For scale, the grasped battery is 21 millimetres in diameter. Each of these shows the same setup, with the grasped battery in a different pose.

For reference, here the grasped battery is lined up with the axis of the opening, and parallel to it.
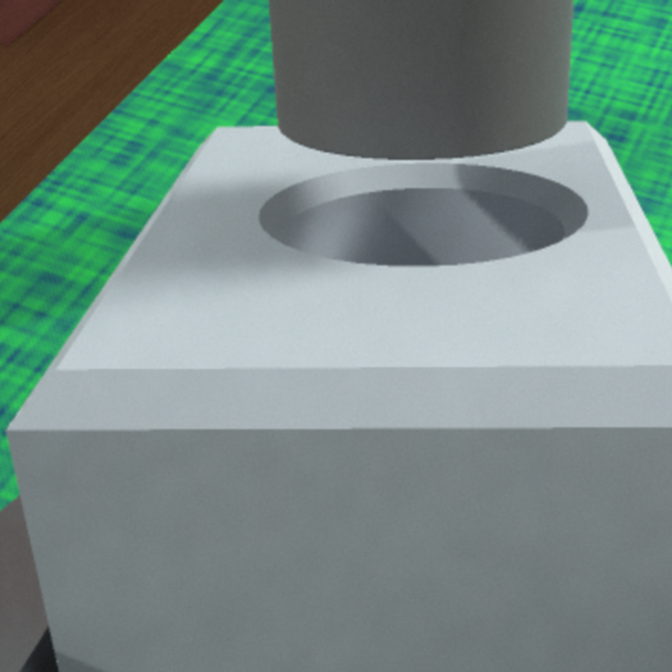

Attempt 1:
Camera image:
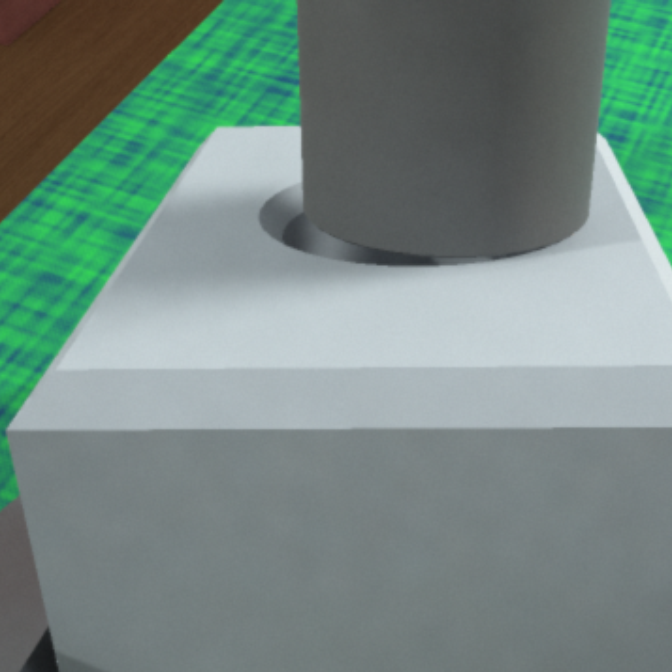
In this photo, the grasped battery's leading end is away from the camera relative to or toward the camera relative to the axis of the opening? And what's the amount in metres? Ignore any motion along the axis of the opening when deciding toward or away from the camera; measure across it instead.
toward, 0.0021 m
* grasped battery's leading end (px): (445, 210)
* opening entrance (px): (422, 208)
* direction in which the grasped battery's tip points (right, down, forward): [-0.01, 0.86, 0.51]

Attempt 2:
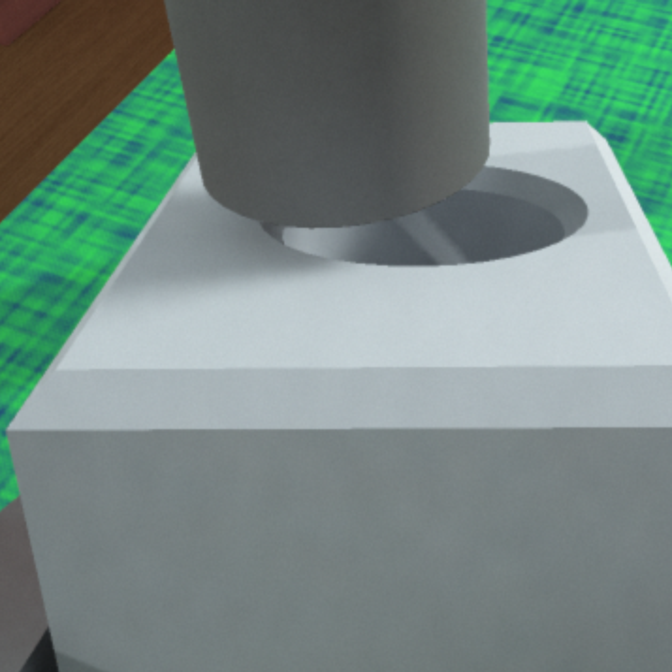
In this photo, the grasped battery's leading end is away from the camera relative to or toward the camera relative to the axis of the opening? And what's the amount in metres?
toward, 0.0015 m
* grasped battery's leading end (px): (345, 159)
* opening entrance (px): (422, 208)
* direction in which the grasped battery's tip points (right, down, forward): [0.08, 0.76, 0.65]

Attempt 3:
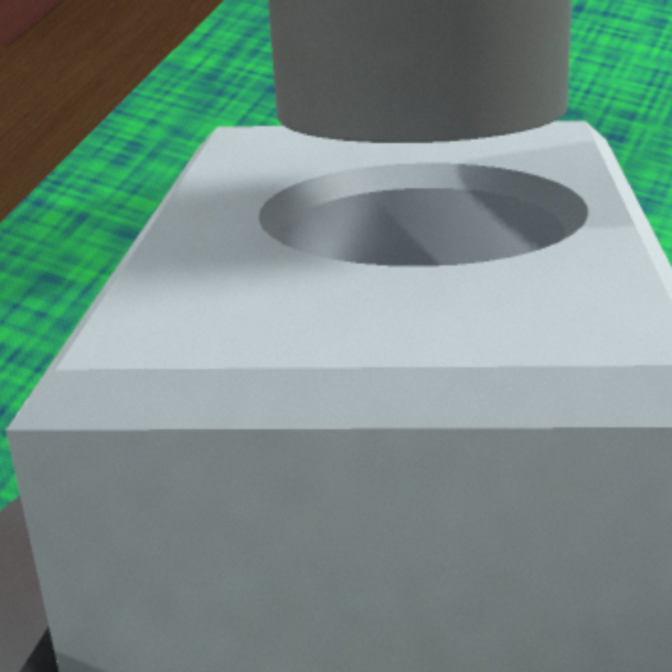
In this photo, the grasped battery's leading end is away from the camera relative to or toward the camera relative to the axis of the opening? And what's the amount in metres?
0.0000 m
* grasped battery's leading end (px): (421, 115)
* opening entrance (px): (422, 208)
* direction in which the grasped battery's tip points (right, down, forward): [0.04, 0.89, 0.46]

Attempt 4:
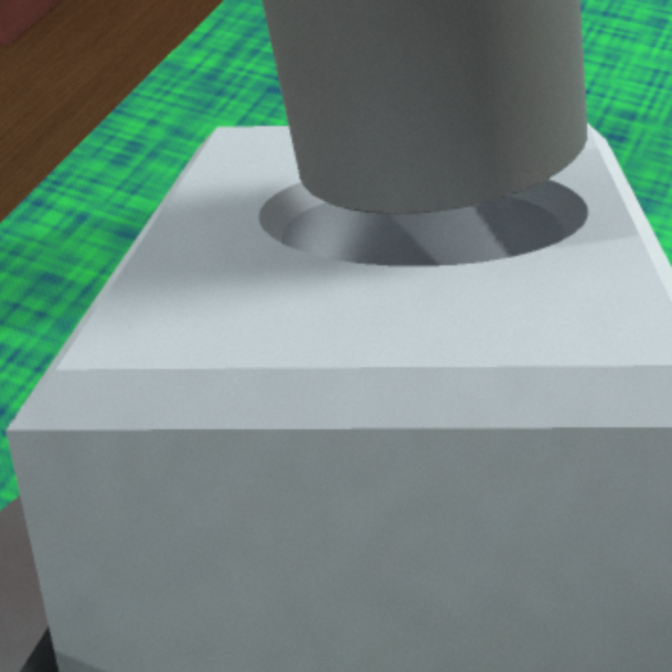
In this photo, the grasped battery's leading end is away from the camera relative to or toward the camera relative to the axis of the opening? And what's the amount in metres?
toward, 0.0014 m
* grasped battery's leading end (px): (442, 154)
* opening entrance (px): (422, 208)
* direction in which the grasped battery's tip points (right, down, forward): [0.15, 0.80, 0.58]

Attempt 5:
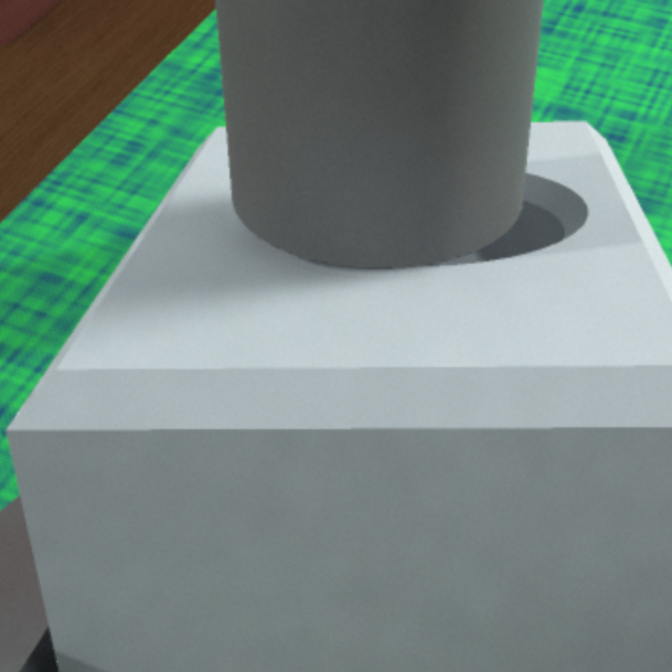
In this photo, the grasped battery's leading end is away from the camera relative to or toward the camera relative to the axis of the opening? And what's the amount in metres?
toward, 0.0031 m
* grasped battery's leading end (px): (377, 196)
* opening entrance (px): (422, 208)
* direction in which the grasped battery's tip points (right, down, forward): [-0.02, 0.76, 0.65]

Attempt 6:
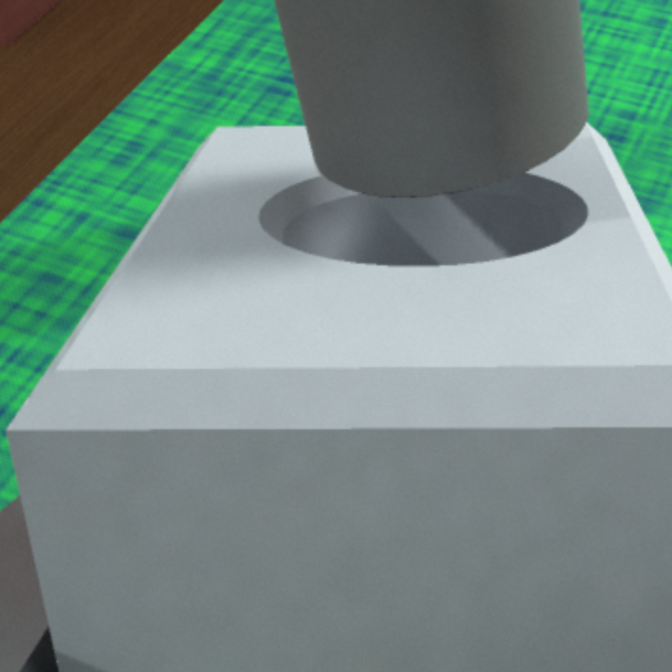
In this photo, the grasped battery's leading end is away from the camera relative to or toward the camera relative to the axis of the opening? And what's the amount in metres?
away, 0.0031 m
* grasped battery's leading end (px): (449, 133)
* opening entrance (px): (422, 208)
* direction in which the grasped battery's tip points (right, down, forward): [0.19, 0.76, 0.62]

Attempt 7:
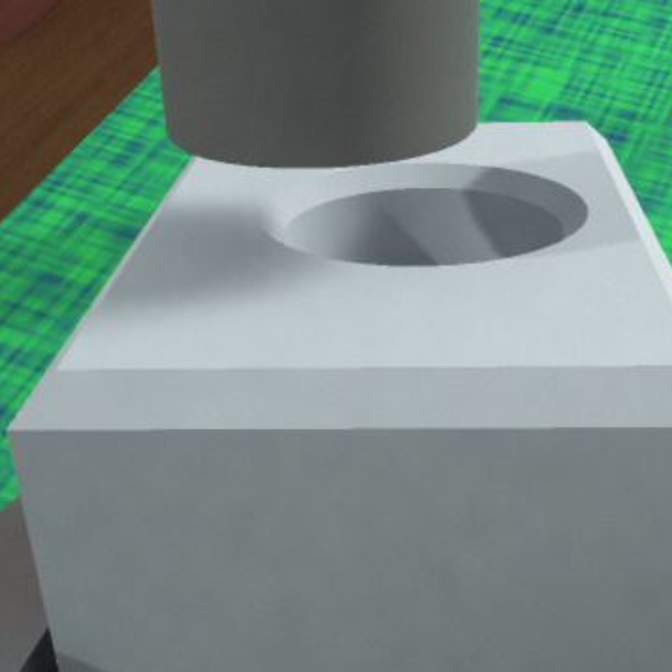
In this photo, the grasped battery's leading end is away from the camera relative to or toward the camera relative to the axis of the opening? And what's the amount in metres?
toward, 0.0057 m
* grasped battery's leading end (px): (323, 129)
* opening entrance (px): (422, 208)
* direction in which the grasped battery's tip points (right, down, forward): [0.02, 0.87, 0.50]
